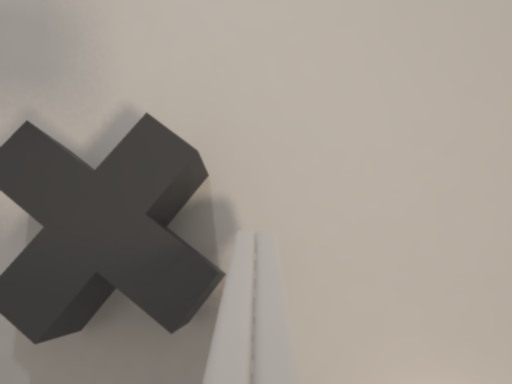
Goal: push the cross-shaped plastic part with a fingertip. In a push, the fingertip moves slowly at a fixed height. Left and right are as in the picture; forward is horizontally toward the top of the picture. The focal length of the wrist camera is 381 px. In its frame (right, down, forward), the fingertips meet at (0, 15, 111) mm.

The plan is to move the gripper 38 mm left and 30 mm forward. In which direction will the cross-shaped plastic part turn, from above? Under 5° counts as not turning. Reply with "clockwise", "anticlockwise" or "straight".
anticlockwise

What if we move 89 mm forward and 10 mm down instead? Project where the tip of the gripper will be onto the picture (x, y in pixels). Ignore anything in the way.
(255, 3)
